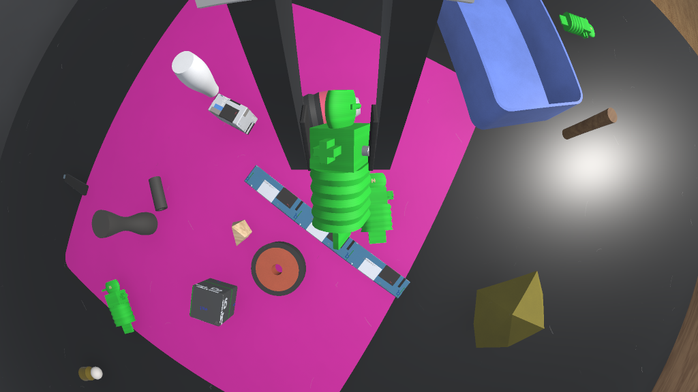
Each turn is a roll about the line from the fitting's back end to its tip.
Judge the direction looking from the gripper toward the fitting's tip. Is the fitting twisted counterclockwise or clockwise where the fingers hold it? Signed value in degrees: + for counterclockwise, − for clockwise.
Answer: -20
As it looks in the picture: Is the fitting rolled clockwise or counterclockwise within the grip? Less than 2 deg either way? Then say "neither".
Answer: clockwise
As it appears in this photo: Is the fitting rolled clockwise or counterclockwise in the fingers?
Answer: clockwise
